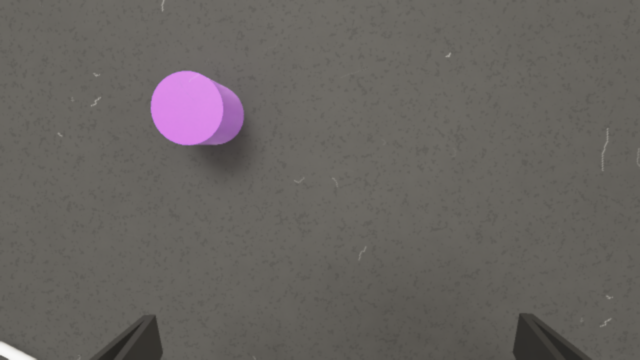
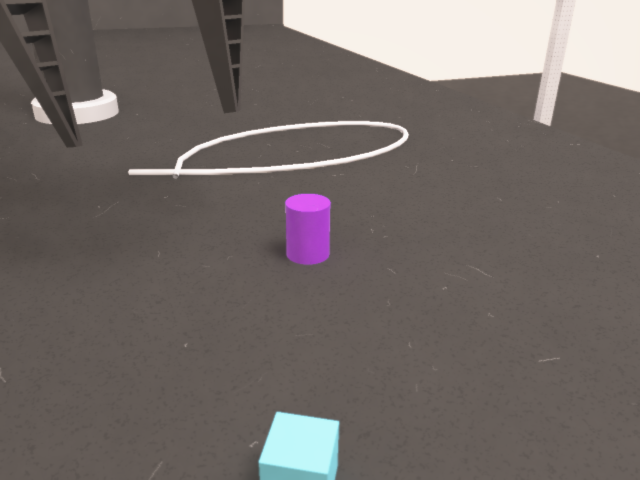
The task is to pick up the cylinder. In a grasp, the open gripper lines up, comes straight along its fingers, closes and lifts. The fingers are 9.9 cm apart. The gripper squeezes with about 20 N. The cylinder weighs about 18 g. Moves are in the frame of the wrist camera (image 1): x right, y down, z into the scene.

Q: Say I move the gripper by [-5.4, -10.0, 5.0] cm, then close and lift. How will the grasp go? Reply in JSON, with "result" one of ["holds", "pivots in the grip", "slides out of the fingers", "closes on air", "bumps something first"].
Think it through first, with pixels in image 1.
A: Open fingertips: [74, 40] and [318, 33]
Their height above the table: 2.1 cm
Way in: clear.
Between the pads: nothing. They close 0.5 cm to the side of it.
Answer: {"result": "closes on air"}
